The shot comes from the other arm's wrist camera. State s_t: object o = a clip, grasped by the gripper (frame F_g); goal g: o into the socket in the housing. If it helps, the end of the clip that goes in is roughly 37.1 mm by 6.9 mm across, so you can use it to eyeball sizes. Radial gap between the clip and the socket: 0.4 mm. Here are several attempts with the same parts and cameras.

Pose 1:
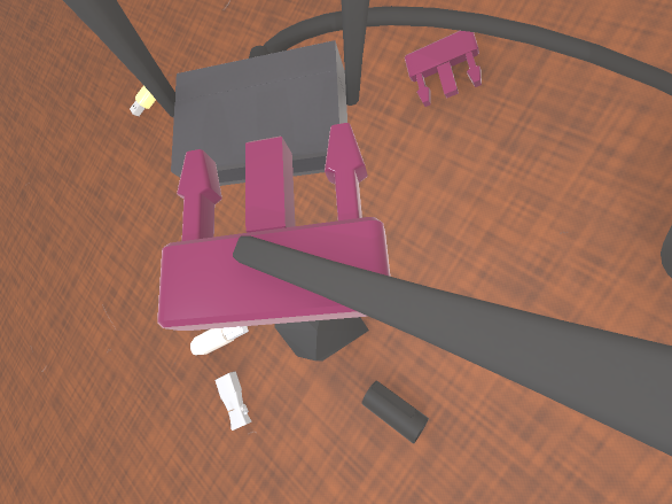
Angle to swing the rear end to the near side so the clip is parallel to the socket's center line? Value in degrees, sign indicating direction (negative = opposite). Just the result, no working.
-5
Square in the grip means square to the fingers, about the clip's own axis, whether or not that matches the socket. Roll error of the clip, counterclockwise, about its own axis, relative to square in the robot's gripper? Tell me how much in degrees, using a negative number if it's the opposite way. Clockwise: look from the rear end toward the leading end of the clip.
-2
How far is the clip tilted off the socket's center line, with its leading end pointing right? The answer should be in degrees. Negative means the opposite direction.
-1
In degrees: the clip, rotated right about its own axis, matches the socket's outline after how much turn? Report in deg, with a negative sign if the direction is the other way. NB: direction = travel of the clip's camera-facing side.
-2
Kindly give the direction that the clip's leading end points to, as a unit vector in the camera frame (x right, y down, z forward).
[-0.05, -0.95, 0.32]

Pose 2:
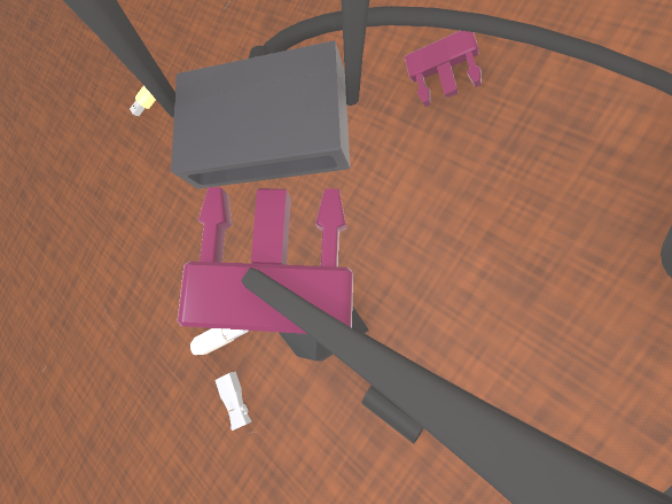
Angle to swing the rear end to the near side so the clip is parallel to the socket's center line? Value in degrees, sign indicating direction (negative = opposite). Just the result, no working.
2
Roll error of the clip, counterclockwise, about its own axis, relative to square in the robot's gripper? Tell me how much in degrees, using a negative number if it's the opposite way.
0
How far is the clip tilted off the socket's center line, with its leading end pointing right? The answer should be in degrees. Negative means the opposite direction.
5
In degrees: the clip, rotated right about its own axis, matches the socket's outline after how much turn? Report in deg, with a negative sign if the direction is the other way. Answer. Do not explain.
-8
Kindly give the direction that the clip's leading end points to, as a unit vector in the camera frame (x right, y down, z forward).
[0.05, -0.98, 0.22]

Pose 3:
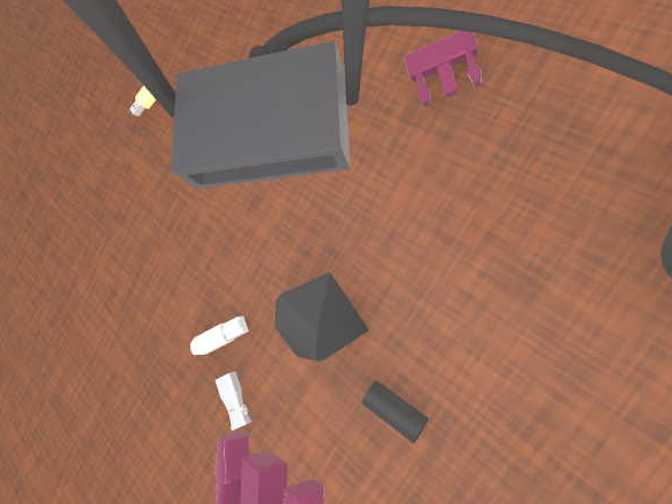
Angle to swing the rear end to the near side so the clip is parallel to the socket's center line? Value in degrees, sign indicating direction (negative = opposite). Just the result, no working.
8
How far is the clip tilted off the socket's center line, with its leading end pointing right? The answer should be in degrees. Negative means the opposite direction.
2
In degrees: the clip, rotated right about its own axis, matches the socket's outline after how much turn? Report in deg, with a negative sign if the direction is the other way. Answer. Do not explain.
39
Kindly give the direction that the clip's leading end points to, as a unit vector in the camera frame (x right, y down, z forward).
[0.03, -0.99, 0.12]

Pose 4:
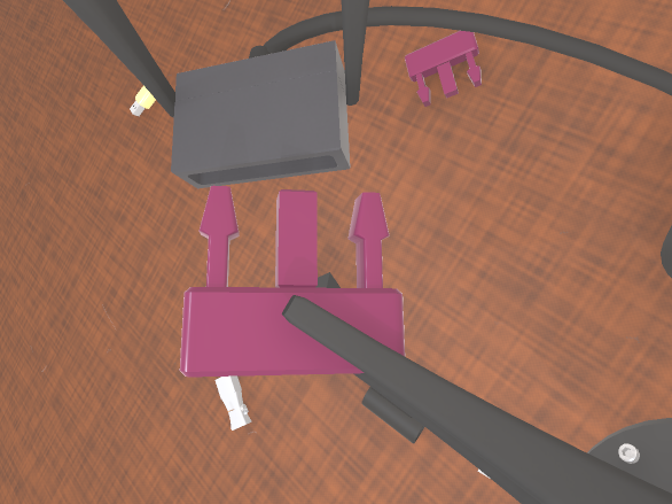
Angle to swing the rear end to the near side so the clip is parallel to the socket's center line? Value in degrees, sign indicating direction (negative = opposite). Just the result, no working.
4
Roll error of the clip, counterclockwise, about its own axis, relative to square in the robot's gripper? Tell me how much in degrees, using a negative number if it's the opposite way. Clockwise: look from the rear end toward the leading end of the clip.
8
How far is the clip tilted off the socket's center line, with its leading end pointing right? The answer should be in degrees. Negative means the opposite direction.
1
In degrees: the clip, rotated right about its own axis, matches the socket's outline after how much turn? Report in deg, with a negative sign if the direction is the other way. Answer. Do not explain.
-24
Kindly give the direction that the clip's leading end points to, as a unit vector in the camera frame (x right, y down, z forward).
[0.00, -0.98, 0.19]

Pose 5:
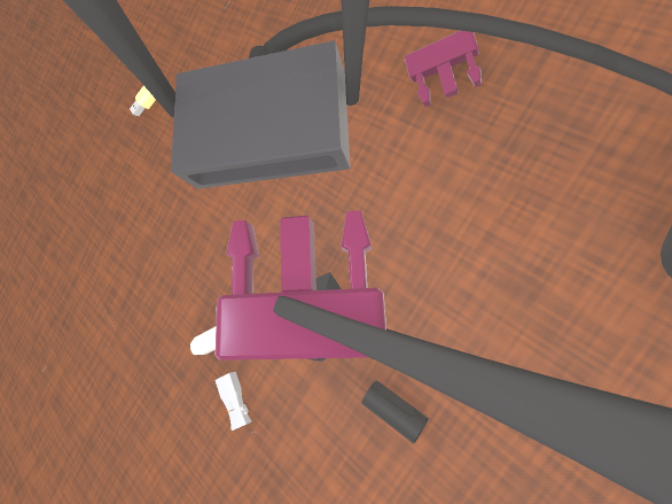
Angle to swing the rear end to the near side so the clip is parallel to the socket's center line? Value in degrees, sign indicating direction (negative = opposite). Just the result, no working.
0
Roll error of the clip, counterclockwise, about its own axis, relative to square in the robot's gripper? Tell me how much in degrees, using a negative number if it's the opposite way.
-4
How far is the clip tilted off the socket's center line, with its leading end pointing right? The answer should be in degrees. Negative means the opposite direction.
0
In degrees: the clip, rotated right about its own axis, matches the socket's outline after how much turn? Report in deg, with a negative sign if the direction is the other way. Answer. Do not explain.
-4
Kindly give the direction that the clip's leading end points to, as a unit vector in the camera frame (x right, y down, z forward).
[-0.03, -0.97, 0.25]

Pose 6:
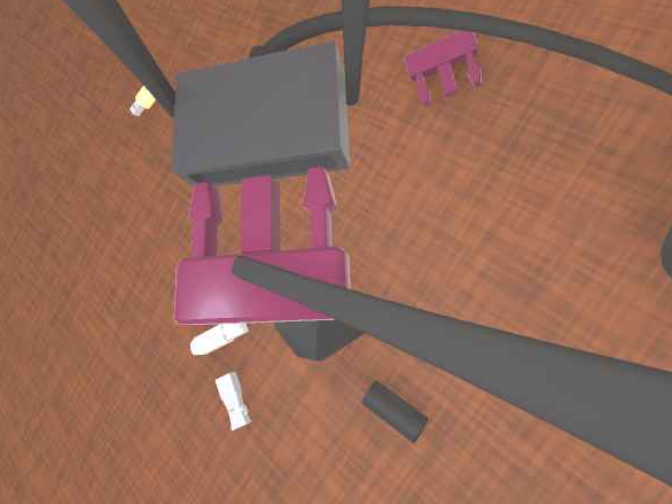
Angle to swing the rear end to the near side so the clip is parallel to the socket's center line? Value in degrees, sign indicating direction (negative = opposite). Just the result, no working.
0
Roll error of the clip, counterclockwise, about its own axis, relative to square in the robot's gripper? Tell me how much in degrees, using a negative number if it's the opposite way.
0
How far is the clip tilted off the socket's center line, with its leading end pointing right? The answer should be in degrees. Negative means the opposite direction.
0
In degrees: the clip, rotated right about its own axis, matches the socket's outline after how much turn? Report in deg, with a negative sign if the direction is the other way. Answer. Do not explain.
0
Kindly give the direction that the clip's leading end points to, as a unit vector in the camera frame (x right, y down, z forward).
[-0.03, -0.97, 0.25]

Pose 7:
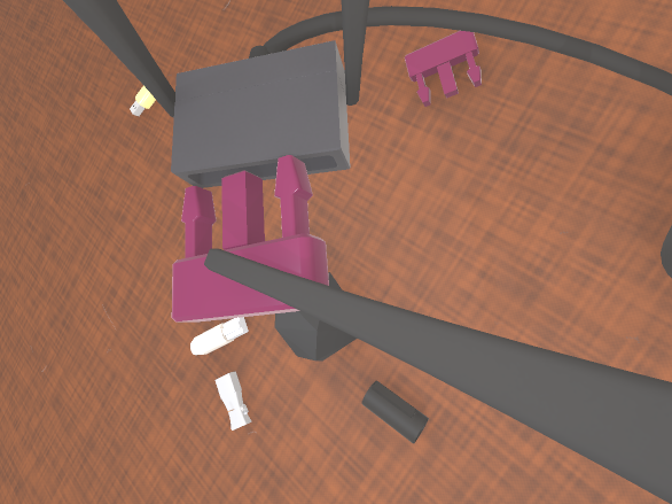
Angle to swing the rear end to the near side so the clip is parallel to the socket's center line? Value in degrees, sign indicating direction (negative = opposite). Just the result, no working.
-1
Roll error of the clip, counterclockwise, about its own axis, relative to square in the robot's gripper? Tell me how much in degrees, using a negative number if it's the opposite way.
20
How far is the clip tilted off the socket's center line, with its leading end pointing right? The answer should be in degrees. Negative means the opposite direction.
-2
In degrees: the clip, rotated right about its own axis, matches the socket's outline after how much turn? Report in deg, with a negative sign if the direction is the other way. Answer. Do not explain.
15
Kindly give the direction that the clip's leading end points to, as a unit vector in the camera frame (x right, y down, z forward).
[-0.07, -0.96, 0.26]
